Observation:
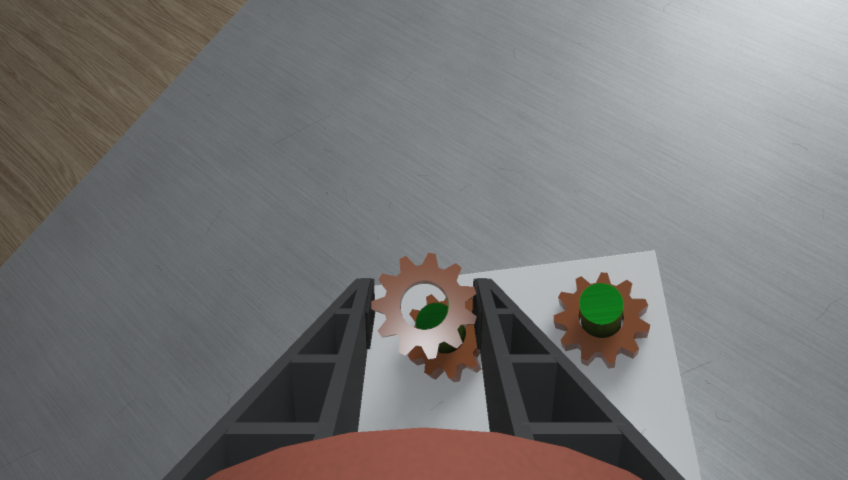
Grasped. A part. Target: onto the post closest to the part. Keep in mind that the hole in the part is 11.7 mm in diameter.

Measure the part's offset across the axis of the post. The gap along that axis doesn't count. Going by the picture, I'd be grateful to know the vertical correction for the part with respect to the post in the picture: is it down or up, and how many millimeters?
Down, 0.8 mm
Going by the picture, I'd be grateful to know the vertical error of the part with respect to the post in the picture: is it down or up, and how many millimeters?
Up, 0.8 mm
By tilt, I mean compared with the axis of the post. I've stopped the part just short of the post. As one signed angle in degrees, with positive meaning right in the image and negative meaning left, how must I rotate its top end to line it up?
-14°
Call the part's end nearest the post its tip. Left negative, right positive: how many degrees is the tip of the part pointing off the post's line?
-14°
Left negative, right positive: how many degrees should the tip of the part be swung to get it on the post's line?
14°
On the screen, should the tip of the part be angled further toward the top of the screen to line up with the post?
No
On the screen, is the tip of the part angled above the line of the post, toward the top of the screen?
Yes
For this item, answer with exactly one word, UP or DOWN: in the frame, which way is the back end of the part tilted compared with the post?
DOWN
